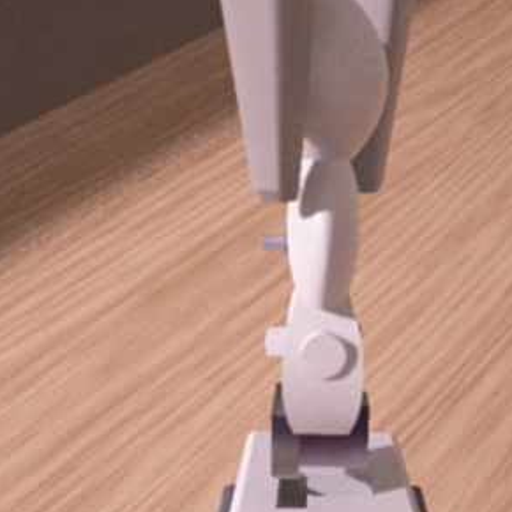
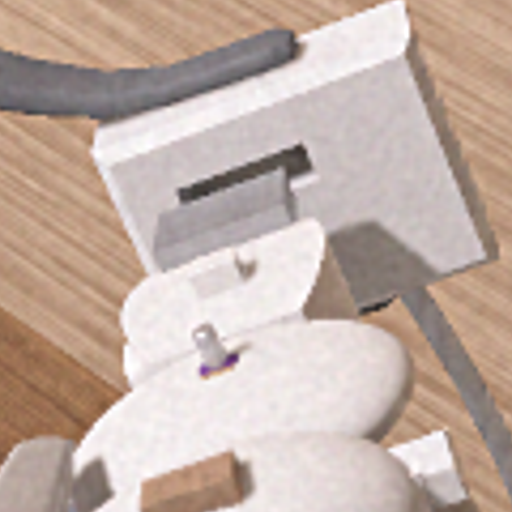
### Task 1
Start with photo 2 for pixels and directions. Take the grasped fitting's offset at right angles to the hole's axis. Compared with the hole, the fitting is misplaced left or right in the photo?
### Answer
Left
